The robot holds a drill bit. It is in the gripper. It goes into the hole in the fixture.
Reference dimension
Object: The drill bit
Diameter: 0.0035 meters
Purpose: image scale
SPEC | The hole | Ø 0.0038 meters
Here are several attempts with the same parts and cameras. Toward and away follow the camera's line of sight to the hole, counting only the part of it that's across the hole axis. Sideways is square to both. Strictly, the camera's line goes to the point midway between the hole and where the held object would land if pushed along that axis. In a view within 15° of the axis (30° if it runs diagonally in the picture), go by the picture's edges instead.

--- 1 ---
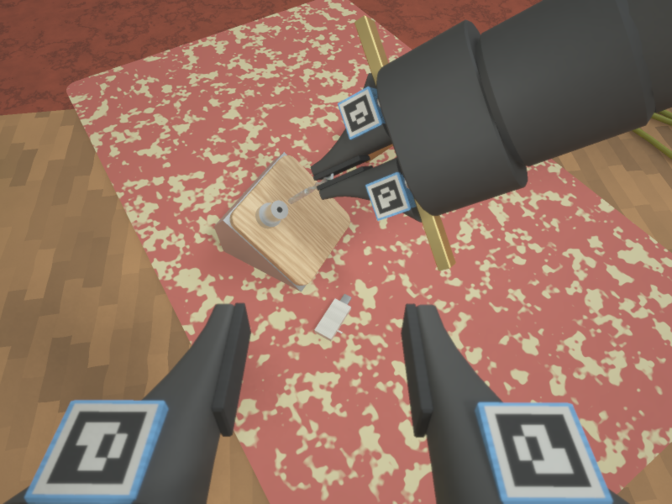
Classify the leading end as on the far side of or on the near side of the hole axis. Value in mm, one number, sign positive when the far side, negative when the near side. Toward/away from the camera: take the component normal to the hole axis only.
1

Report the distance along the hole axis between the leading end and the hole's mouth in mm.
14 mm

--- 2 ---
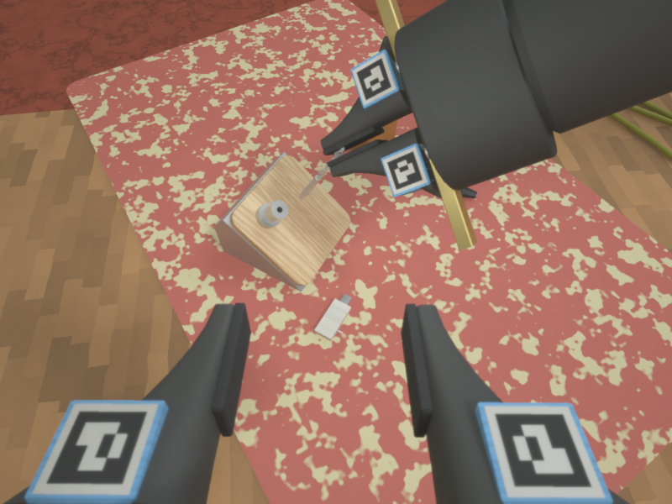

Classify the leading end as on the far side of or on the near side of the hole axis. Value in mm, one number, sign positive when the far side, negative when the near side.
-1

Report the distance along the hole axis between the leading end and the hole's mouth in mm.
30 mm

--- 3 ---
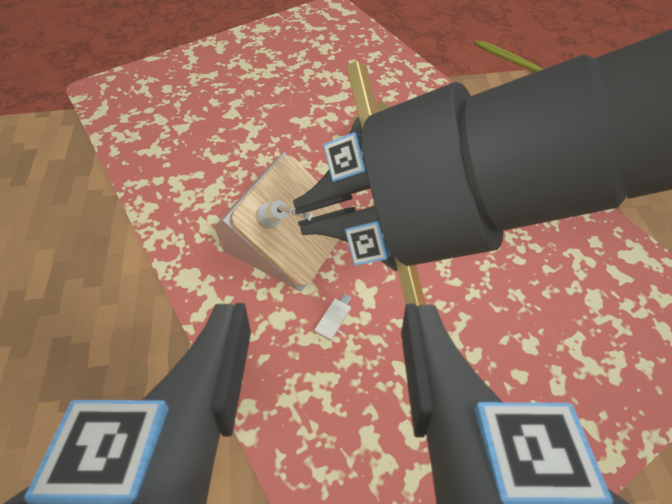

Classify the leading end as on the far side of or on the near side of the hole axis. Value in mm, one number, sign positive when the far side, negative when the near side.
-3

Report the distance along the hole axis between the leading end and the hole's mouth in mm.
8 mm

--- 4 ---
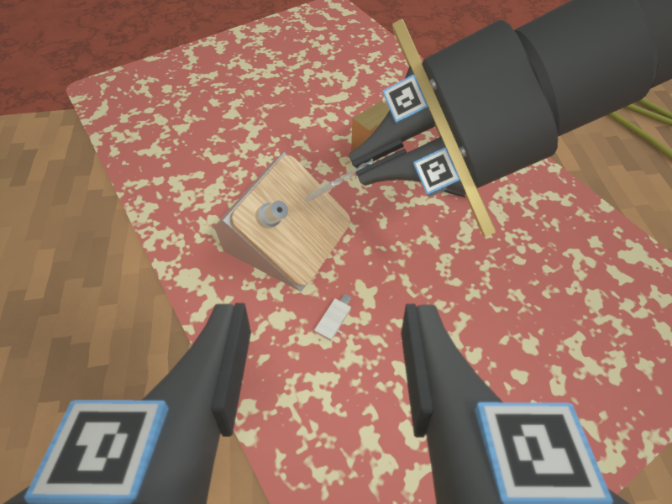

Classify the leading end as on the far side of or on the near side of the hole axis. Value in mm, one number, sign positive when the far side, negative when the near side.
8

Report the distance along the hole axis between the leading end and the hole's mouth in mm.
18 mm
